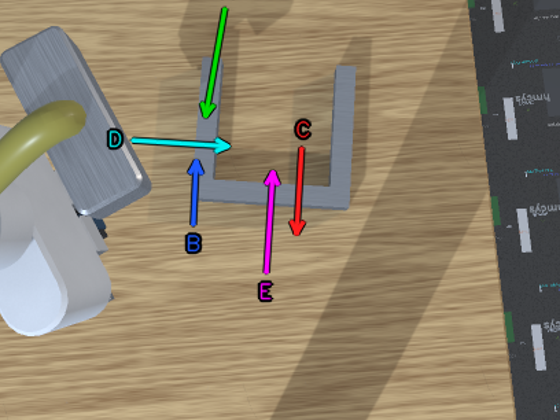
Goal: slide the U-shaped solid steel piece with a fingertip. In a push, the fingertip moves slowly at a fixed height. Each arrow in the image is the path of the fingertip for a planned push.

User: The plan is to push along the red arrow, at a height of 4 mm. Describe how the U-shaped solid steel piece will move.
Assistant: It slides, and turns clockwise by about 20° (seen from above).
